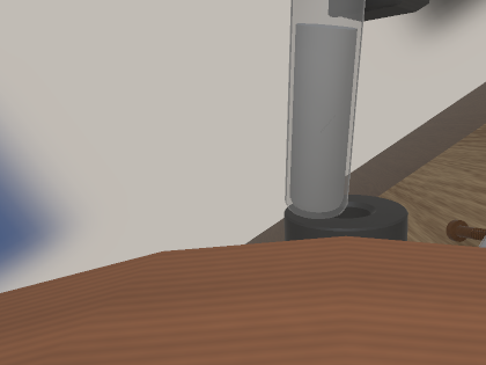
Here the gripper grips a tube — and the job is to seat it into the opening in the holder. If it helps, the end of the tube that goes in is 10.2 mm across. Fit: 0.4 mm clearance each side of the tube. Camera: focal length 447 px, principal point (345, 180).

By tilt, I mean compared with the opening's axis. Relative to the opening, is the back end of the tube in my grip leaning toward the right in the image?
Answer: Yes

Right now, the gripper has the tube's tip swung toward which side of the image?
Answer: Left

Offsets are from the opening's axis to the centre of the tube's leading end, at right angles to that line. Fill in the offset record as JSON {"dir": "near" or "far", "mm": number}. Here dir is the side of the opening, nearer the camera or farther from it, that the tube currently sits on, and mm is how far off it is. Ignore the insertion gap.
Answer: {"dir": "near", "mm": 22.5}

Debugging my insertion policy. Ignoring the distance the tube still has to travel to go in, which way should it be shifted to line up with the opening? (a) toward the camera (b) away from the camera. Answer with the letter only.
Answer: b

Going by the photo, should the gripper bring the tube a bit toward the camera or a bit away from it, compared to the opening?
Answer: A bit away from the camera, 22.5 mm.

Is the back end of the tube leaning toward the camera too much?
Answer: Yes

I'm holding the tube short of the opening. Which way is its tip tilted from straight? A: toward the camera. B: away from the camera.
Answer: B

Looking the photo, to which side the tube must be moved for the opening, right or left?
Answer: Right

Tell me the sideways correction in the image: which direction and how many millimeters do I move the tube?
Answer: Right, 5.6 mm

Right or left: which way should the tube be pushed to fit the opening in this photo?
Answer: It should be pushed to the right.
